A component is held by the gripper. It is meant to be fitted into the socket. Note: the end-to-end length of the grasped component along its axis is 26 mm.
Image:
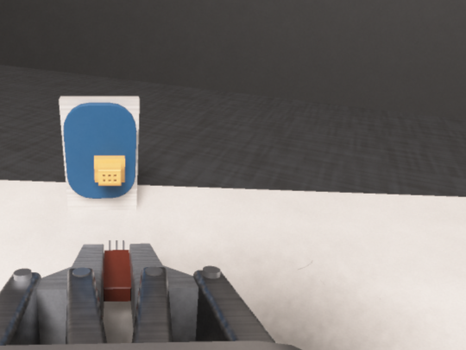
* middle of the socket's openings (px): x=109, y=178
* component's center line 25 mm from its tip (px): x=117, y=292
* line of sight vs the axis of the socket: 25°
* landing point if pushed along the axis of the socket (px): x=115, y=194
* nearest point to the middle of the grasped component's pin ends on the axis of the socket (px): x=109, y=225

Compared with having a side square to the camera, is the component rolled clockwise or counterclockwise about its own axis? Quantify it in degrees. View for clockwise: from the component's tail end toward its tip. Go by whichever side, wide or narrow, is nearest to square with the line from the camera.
clockwise, 1°

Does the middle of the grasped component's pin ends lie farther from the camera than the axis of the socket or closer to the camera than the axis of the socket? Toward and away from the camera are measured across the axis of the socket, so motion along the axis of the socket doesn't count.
farther

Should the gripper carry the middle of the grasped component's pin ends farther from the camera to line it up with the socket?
no
